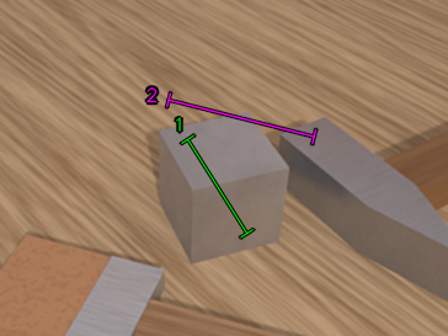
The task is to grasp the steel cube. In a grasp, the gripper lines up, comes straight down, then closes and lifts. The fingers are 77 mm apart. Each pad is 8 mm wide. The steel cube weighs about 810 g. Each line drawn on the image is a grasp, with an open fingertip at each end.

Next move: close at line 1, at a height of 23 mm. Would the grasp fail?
No.
